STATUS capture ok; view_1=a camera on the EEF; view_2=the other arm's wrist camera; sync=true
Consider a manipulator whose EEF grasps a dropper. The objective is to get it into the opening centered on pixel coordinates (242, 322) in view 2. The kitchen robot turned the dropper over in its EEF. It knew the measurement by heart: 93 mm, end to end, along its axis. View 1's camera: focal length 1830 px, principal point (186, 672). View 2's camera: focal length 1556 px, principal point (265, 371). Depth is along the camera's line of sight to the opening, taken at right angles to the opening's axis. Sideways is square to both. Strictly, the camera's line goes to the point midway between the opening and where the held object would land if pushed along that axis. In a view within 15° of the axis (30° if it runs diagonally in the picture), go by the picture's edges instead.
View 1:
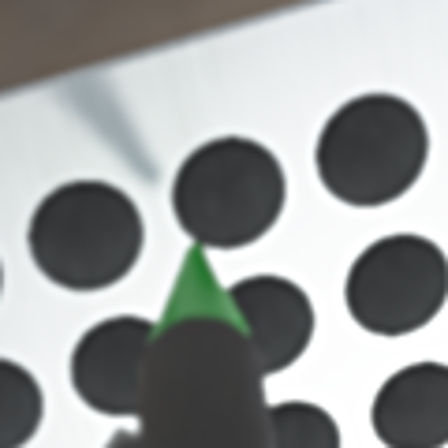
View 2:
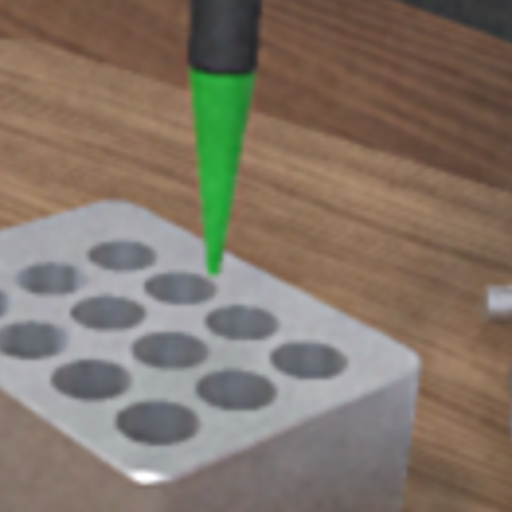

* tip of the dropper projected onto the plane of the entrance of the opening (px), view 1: (184, 227)
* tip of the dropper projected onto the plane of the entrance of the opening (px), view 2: (210, 313)

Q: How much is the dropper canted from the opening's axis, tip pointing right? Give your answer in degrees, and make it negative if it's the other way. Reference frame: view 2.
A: 1

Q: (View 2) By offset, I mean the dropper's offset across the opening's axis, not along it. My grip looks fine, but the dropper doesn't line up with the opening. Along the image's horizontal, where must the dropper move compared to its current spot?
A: To the right of it.

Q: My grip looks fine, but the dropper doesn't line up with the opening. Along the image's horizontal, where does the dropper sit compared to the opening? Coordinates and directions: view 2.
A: To the left of it.

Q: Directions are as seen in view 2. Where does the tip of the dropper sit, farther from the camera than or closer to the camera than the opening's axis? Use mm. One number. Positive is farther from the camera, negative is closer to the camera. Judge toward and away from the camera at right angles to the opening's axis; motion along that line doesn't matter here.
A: 2.4
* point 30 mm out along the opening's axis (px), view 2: (254, 149)
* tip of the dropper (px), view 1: (194, 253)

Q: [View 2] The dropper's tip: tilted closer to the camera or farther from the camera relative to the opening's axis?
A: closer
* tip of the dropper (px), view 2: (213, 274)
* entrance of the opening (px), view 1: (229, 194)
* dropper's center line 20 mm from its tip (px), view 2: (218, 152)
